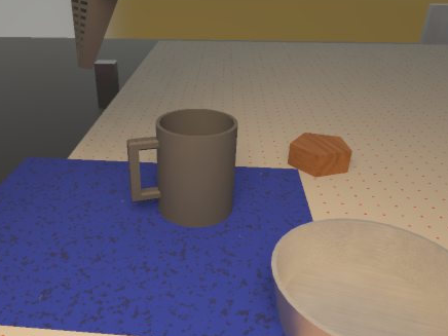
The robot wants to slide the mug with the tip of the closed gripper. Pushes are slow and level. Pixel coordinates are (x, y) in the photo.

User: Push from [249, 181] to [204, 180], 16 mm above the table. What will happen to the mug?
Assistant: It slides, and turns counterclockwise by about 15° (seen from above).
